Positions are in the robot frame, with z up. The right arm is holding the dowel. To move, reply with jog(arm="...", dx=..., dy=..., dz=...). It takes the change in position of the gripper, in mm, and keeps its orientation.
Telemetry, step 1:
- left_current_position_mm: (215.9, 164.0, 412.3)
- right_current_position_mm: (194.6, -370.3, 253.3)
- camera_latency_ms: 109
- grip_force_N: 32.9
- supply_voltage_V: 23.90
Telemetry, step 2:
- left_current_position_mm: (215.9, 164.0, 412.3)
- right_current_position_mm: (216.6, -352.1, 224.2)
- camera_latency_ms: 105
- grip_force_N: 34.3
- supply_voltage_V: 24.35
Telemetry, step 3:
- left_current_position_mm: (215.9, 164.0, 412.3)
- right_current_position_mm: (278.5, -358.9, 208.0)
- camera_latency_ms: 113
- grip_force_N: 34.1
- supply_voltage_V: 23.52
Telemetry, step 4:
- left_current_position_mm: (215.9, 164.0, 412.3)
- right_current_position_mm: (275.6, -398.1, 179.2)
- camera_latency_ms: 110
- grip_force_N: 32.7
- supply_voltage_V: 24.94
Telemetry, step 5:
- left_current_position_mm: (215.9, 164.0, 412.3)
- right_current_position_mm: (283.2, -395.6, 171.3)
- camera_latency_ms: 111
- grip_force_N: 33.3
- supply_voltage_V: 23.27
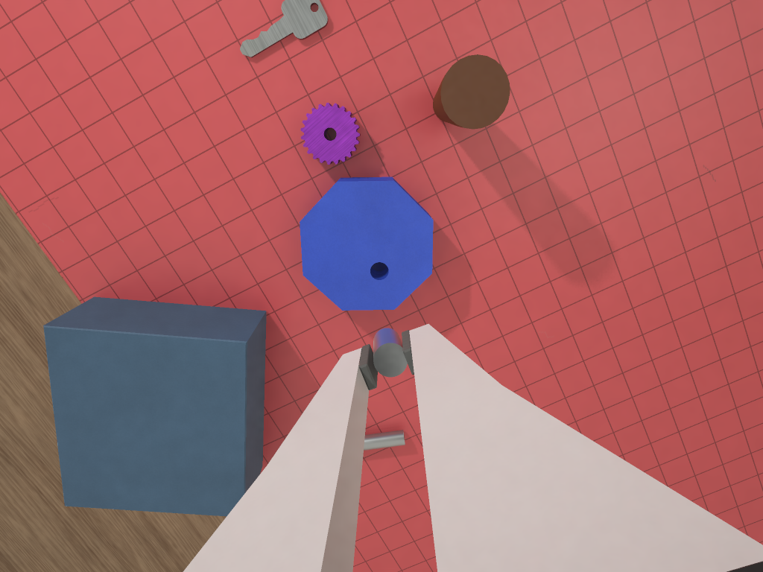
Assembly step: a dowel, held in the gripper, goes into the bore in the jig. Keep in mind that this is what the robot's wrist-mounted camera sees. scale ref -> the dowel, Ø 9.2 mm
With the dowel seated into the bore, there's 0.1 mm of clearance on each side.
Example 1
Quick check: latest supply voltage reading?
23.27 V
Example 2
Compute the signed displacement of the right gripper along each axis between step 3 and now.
(4.7, -36.7, -36.7)
